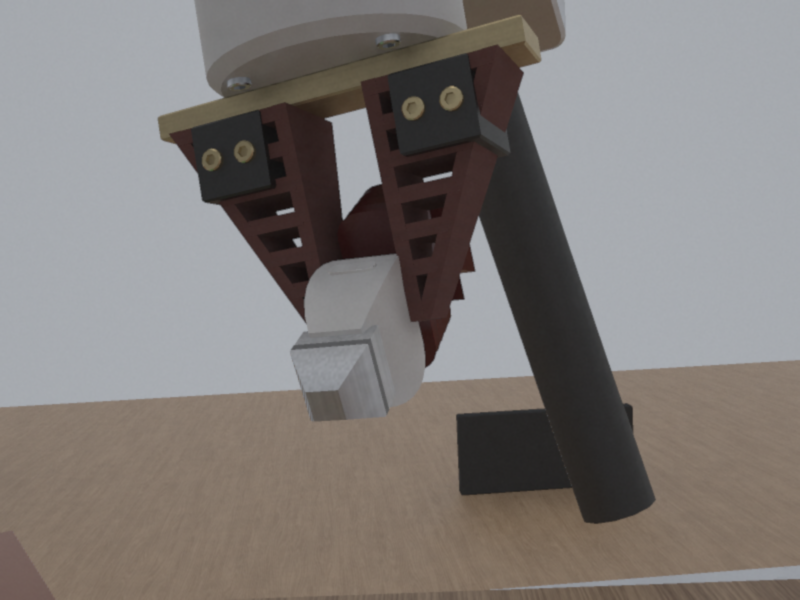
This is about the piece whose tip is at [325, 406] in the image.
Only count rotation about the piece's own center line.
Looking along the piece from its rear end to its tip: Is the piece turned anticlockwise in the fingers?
yes
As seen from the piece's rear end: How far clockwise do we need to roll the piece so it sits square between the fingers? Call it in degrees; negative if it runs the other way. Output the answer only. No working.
4.8
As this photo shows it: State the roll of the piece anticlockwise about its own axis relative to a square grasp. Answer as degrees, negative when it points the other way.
-4.8
